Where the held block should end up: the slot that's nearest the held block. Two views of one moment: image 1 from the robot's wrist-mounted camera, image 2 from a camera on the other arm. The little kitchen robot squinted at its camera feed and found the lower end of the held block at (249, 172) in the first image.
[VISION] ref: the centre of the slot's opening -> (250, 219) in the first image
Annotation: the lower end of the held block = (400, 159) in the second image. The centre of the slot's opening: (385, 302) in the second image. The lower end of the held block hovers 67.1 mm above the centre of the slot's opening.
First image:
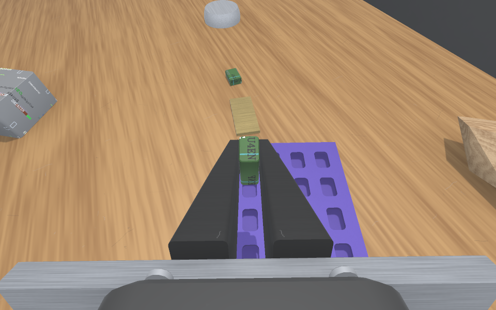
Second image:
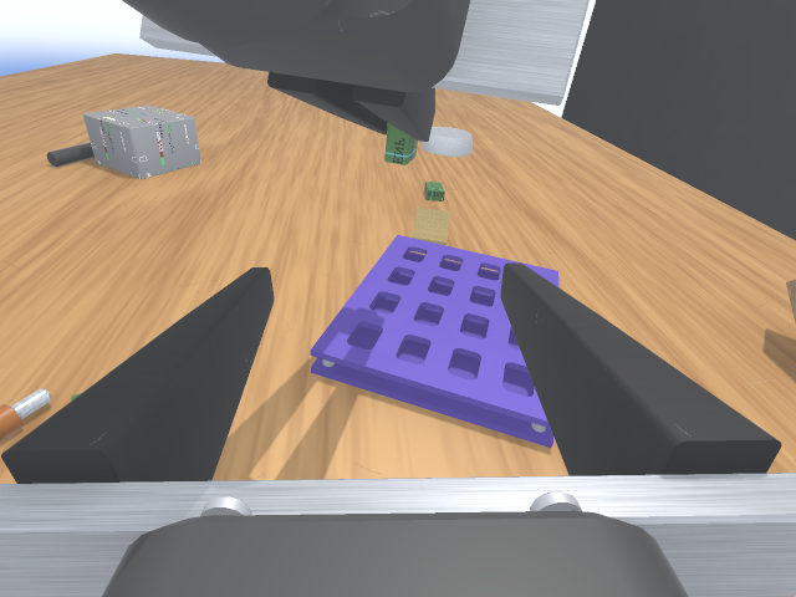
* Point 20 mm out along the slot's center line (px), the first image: (249, 208)
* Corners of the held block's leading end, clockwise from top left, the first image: (241, 161), (257, 161), (257, 184), (241, 184)
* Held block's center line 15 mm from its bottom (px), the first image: (249, 155)
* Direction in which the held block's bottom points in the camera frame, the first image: [0.01, 0.59, 0.81]
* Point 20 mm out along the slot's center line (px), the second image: (389, 265)
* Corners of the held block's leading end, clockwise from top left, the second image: (384, 161), (395, 152), (415, 156), (405, 165)
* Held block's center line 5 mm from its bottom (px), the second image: (401, 145)
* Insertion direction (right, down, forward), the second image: [-0.09, 0.83, 0.55]
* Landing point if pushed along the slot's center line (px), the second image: (385, 303)
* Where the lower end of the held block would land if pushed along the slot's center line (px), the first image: (250, 221)

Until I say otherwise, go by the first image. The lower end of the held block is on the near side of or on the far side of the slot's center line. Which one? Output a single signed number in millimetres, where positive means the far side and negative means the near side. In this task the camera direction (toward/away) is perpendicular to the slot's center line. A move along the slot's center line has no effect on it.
-1.1

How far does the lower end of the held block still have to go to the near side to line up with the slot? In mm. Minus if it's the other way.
-1.1

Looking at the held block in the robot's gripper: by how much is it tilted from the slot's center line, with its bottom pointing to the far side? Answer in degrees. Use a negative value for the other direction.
0
